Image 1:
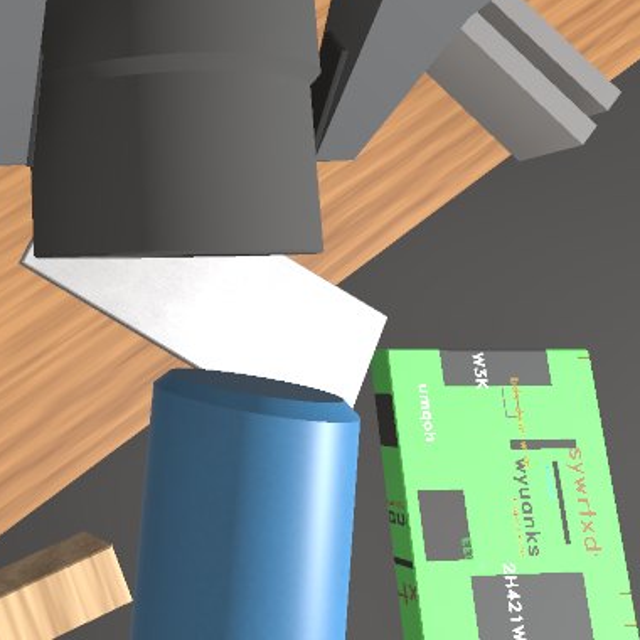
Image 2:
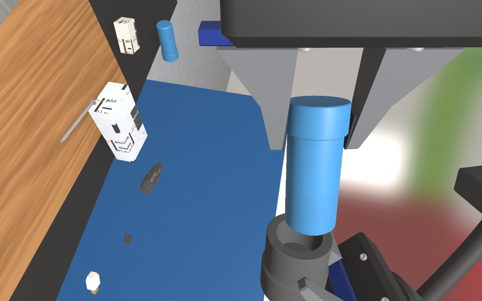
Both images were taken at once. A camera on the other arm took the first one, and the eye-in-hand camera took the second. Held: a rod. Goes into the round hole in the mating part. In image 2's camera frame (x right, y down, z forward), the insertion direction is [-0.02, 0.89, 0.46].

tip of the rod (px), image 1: (254, 384)
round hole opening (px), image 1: (173, 256)
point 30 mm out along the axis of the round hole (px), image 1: (186, 476)
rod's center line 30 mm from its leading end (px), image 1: (235, 611)
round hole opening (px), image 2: (299, 233)
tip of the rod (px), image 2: (309, 222)
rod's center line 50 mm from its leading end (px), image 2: (315, 134)
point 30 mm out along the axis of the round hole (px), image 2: (305, 193)
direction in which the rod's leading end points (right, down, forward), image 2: [0.03, 0.94, 0.33]
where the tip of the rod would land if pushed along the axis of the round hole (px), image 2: (305, 246)
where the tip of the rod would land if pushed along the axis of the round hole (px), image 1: (244, 255)

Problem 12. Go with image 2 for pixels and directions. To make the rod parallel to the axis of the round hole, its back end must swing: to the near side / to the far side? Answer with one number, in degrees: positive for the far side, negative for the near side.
-7

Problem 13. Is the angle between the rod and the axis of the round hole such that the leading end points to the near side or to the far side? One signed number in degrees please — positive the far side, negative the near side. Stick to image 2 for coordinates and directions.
-7

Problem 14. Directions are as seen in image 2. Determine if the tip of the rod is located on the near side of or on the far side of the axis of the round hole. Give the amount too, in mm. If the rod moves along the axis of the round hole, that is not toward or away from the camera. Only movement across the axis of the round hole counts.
near side, 9 mm

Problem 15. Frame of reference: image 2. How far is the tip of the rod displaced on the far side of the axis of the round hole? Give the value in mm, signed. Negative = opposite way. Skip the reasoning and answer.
-9

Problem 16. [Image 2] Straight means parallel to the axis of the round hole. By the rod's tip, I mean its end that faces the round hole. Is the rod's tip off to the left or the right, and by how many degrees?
The right, 5°

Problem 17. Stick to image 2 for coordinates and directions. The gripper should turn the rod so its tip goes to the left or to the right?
So the tip goes to the left.
